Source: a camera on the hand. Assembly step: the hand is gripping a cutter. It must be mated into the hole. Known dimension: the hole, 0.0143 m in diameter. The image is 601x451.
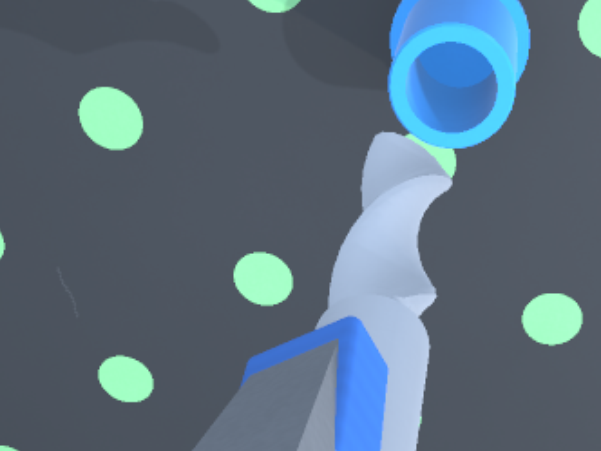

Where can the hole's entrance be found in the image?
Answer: [451, 88]
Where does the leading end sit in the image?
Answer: [411, 161]
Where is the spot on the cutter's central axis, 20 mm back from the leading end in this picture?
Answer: [397, 226]
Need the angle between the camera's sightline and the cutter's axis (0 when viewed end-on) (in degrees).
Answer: 24
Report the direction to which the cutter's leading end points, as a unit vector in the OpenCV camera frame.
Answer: [0.08, -0.60, 0.80]
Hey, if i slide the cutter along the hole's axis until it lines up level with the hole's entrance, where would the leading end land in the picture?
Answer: [424, 101]
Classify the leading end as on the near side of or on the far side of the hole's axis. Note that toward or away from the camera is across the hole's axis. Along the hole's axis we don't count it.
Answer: far side
